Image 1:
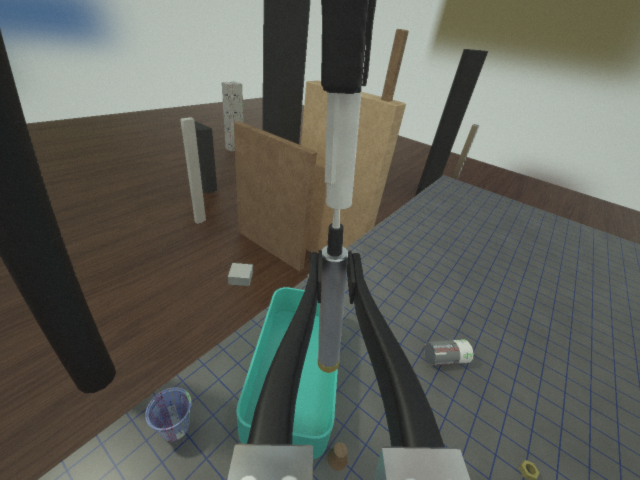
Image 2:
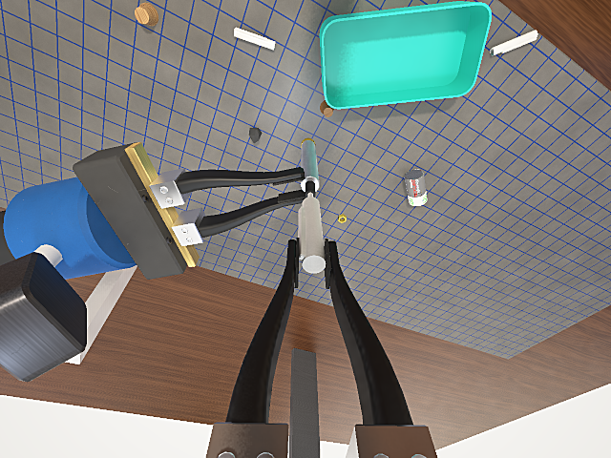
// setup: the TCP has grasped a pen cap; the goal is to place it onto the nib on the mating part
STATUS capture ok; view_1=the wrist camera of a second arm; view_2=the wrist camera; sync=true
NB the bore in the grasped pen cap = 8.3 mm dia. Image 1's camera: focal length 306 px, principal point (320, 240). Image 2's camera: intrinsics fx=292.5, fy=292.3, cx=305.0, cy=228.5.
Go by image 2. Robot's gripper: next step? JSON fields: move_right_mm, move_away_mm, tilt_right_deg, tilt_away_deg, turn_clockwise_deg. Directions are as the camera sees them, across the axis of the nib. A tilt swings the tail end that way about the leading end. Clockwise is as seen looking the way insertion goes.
{"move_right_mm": 0.1, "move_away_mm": -0.6, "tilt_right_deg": 0, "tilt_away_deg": 0, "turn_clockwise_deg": 0}
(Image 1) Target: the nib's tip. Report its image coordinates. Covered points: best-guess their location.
(337, 207)
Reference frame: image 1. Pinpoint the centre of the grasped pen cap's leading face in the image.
(338, 203)
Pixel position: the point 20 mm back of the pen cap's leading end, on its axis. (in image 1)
(341, 156)
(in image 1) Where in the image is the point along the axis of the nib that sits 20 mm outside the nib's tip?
(339, 161)
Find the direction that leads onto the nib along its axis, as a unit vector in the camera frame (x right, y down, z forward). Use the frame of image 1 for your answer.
[-0.02, 0.82, 0.57]
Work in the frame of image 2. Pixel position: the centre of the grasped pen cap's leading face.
(310, 204)
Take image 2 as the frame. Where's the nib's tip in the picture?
(310, 201)
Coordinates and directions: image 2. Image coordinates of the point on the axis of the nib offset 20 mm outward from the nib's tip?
(311, 219)
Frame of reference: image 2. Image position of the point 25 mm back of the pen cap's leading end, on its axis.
(312, 226)
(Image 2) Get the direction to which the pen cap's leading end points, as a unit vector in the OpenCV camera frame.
[-0.01, -0.55, 0.83]
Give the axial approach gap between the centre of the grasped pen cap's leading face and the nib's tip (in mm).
2.0
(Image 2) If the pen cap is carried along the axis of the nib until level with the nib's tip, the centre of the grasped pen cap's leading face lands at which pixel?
(310, 202)
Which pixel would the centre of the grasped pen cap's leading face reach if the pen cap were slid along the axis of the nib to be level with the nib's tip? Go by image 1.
(338, 207)
